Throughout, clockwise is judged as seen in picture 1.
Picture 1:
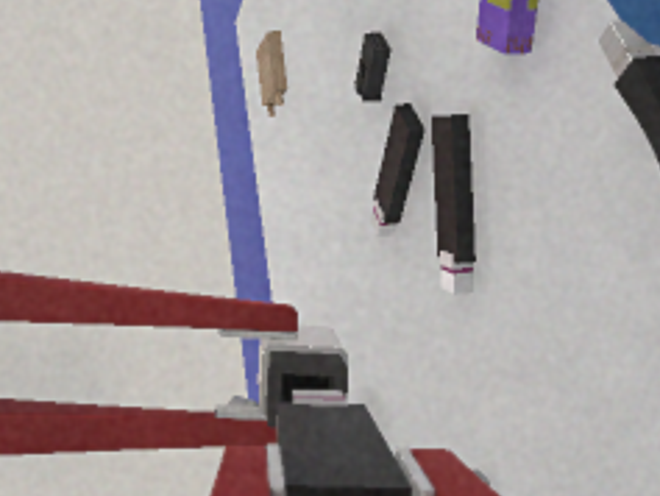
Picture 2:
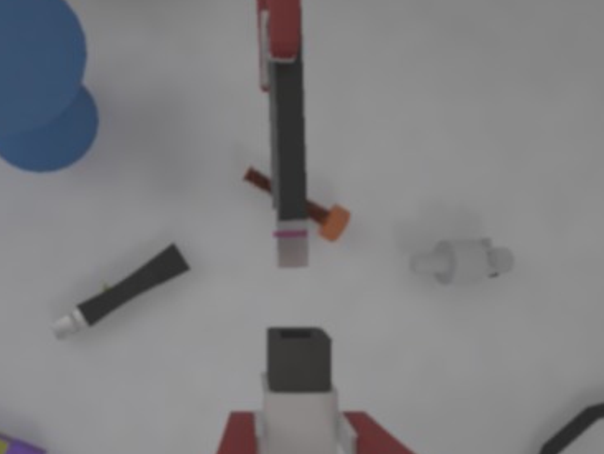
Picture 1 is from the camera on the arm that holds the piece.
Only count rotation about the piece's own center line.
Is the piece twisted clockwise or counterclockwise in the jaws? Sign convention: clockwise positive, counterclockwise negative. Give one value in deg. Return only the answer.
0
